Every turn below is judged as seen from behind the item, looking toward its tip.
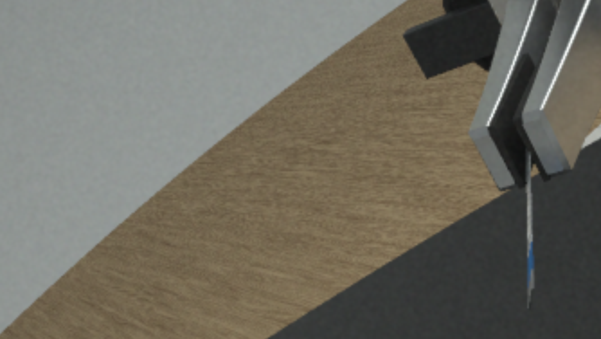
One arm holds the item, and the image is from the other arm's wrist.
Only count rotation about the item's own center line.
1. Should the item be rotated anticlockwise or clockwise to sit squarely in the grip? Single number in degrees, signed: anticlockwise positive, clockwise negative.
-30

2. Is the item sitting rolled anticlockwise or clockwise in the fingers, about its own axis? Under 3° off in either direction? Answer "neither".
Anticlockwise
